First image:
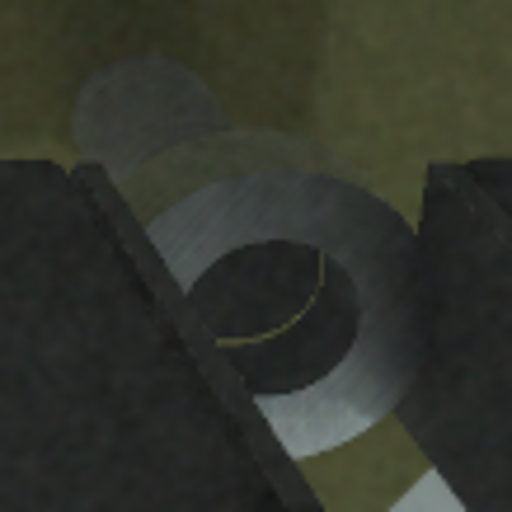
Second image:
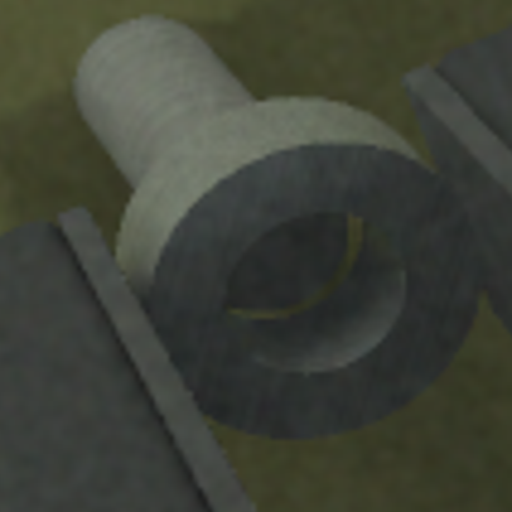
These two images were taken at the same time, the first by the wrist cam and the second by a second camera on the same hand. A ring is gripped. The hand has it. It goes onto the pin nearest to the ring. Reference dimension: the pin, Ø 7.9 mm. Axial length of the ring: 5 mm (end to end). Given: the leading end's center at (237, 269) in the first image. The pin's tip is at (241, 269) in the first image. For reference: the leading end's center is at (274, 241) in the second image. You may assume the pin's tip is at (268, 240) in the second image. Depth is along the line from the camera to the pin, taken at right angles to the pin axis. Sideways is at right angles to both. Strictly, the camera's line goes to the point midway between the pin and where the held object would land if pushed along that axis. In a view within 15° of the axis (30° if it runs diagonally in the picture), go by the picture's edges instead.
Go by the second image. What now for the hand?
It's lined up and straight, so guide it straight on.
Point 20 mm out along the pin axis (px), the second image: (466, 496)
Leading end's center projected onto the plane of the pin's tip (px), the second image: (273, 240)
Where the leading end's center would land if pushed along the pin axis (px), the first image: (236, 268)
